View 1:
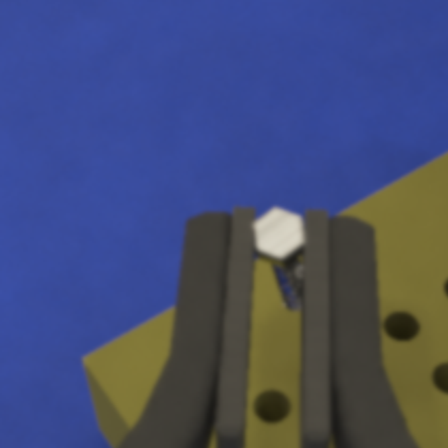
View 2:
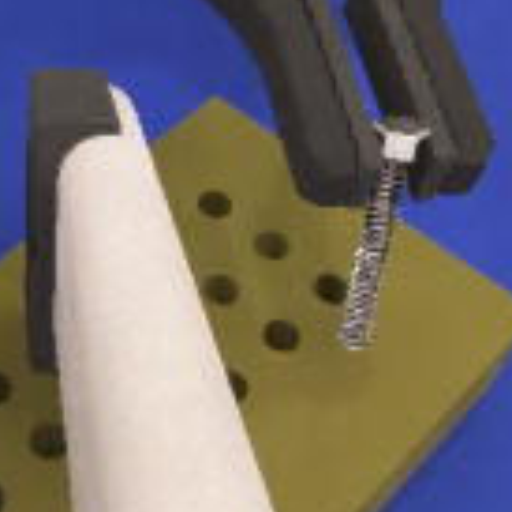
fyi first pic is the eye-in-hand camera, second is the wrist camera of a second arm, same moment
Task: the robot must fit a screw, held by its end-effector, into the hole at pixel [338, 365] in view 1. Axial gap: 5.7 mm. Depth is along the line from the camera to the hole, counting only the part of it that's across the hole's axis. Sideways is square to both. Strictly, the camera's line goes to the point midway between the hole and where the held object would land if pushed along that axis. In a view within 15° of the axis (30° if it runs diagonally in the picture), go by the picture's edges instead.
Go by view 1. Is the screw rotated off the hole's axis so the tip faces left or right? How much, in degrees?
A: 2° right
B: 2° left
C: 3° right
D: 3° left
C
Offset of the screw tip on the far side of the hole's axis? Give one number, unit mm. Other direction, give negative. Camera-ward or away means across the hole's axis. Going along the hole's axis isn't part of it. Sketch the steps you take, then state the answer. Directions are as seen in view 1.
View 1: tip at (295, 299), hole at (338, 365)
View 2: tip at (351, 341), hole at (281, 336)
Let g be the gap along the axis, d the offset away from view 1's camera, and s the offset to the right in view 1
s ≈ -5.3 mm
In view 1 it looks 6.8 mm out along the axis: 0.53 g + 0.85 d + 0.03 s = 6.8
In view 2 it looks 2.0 mm out along the axis: 0.59 g - 0.71 d - 0.39 s = 2.0
Solving: g = 5.6 mm, d = 4.7 mm
Final answer: 4.7
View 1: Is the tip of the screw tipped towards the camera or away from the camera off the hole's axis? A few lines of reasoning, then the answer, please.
Tip at (295, 299)
20 mm back along its center line: (282, 248)
If it were straight, that would be at (298, 183)
The difference has a component of 56.7 px towards the camera
At about 7.85 px/mm, that's 56.7 / 7.85 = 7.2 mm
Its back end leans asin(7.2 / 20) = 21° that way, so its tip points away from the camera
Final answer: Away
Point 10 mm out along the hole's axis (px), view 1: (342, 315)
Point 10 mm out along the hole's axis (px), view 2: (300, 283)
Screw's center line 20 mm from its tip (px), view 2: (391, 171)
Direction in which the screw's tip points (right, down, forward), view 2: [-0.04, 0.88, 0.48]
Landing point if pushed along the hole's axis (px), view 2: (338, 370)
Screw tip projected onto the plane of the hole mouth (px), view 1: (294, 327)
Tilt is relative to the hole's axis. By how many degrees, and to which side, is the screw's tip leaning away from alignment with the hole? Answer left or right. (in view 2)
8 degrees, right
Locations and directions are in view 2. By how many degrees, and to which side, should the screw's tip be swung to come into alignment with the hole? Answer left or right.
8 degrees, left
